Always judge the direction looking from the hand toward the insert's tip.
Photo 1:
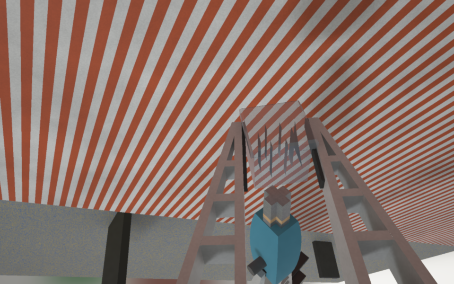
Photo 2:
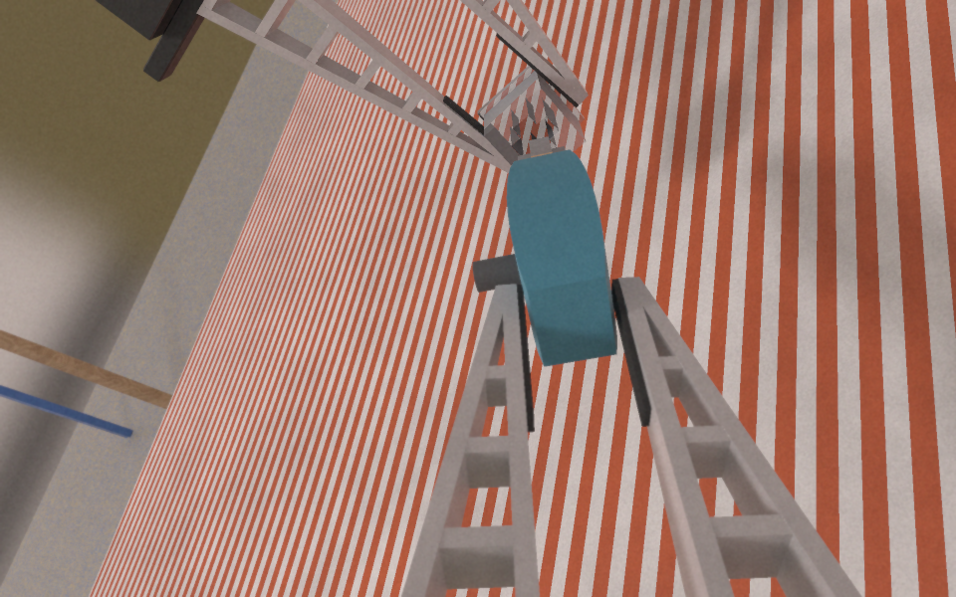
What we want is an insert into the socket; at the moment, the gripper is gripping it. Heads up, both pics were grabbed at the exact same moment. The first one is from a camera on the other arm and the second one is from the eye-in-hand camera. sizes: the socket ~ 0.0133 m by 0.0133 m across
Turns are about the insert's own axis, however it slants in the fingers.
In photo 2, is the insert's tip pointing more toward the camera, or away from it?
Away

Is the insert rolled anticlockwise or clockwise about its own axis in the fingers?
Anticlockwise
